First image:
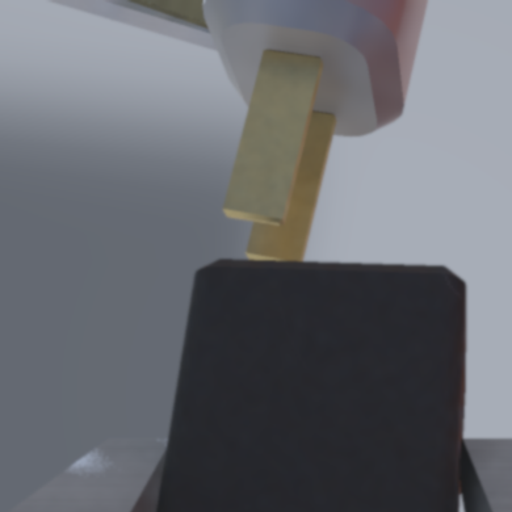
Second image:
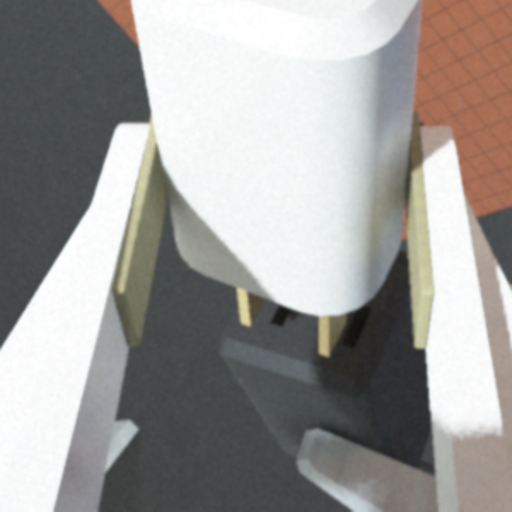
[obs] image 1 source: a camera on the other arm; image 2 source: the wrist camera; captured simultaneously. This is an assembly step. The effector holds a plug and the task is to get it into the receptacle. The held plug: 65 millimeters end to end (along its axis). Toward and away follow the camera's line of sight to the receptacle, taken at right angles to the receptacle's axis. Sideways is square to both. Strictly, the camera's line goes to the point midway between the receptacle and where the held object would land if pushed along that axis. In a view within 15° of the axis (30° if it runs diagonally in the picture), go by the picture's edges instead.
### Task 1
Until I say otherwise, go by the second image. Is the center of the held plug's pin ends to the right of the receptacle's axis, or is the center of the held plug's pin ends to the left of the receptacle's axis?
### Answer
Left

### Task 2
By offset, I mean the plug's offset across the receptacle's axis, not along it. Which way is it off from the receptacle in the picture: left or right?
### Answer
Left

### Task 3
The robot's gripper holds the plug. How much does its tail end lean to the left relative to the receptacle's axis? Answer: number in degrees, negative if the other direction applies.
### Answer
-13

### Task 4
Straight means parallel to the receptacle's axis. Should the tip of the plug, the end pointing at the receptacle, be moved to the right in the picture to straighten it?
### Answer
Yes

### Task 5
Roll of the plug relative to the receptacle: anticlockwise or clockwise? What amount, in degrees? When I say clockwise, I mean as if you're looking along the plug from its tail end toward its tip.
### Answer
1° anticlockwise

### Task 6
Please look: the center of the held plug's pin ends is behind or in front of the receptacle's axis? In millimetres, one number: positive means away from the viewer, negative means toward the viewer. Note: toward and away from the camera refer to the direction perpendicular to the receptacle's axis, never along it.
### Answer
-4

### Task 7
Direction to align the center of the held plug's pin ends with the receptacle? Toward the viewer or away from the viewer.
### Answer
Away

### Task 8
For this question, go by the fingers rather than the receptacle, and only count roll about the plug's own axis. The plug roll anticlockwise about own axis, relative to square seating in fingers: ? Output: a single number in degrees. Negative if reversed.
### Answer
-23

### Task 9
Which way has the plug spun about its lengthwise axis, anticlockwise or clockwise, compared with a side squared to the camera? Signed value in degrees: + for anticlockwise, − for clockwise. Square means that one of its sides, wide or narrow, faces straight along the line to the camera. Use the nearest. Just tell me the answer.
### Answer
-28
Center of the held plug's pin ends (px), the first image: (263,242)
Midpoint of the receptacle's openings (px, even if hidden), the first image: (310,306)
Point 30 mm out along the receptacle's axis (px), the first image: (336,75)
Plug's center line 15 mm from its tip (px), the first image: (294,115)
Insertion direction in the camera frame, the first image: [-0.09, 0.91, -0.41]
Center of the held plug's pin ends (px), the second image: (293,324)
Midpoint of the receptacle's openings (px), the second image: (320,316)
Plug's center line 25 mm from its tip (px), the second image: (288,214)
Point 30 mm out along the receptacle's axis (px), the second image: (268,202)
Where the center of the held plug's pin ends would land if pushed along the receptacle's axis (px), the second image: (306,348)
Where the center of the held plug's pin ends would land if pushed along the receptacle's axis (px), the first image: (255,303)
